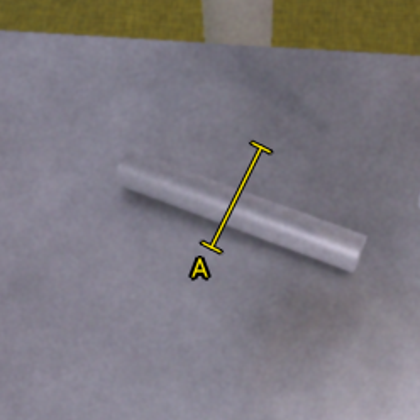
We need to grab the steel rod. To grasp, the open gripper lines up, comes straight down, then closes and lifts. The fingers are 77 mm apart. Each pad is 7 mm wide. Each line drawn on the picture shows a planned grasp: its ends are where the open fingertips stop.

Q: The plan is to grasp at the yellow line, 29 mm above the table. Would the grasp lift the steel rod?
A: No.
